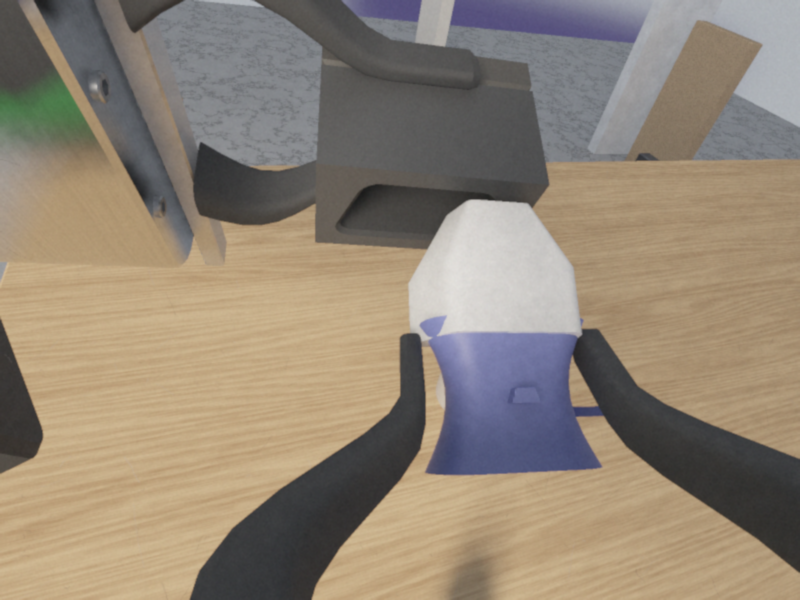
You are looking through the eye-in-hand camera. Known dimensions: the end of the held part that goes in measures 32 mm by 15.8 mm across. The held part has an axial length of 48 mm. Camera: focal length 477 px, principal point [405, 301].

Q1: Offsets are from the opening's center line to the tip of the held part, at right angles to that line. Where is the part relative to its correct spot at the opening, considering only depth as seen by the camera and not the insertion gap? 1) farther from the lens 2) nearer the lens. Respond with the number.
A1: 2
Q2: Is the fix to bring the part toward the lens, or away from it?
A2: Away from the lens, 2.5 mm.
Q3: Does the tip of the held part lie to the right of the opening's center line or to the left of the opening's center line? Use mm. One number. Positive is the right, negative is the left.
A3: 14.1
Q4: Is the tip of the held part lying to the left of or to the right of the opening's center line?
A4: right
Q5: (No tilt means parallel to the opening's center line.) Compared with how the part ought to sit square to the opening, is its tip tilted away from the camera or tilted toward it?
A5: Toward it
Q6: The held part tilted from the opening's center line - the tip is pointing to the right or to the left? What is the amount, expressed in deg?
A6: right, 1°
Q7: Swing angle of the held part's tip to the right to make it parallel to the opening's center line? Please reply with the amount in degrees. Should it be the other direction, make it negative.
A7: -1
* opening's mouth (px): [422, 216]
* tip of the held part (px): [492, 211]
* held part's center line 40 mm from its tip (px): [509, 419]
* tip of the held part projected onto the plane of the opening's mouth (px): [491, 201]
